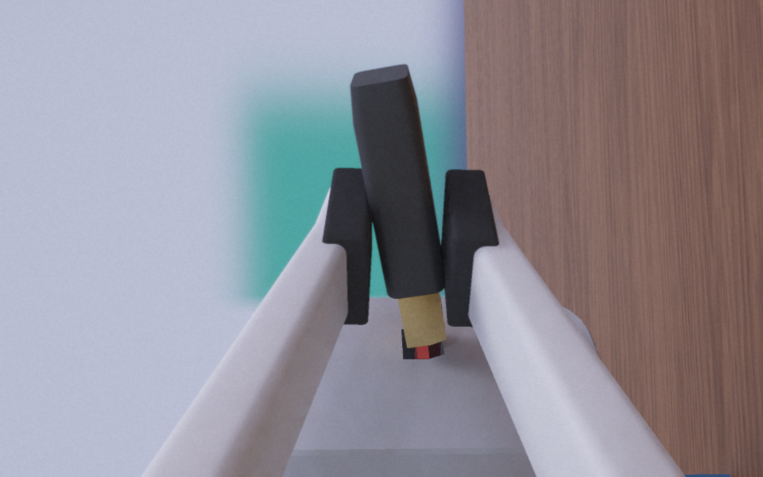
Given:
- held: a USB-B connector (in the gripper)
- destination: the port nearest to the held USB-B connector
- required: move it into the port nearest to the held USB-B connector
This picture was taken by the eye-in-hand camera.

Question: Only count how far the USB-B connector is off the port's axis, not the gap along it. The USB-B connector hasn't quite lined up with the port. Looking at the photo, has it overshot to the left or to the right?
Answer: It has overshot to the right.
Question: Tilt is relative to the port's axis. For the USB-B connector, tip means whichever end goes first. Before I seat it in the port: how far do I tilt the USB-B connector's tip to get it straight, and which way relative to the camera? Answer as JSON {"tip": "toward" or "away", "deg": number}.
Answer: {"tip": "away", "deg": 9}
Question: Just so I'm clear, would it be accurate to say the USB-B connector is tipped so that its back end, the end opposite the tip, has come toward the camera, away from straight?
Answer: No
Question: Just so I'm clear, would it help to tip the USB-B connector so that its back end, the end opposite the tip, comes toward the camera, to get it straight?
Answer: Yes
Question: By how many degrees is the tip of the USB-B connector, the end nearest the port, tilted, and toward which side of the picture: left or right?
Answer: 11° to the right
